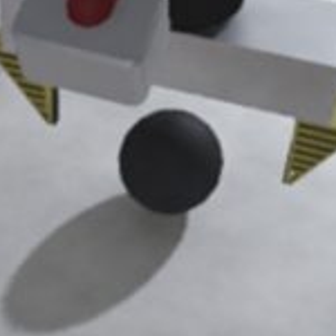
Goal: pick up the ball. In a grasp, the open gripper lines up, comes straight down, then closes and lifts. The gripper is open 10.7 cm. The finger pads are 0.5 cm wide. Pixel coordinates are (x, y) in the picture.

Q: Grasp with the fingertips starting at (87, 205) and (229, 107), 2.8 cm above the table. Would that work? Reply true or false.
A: true
